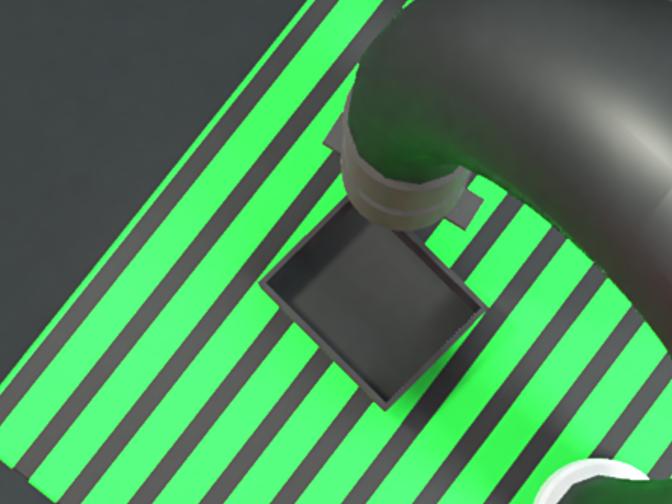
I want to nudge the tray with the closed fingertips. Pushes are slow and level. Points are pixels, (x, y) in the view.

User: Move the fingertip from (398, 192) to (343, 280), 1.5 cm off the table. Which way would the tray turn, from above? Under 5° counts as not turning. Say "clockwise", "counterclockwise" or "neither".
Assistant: counterclockwise

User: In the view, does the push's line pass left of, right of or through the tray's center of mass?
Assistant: Left of it

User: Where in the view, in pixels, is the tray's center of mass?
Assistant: (372, 299)
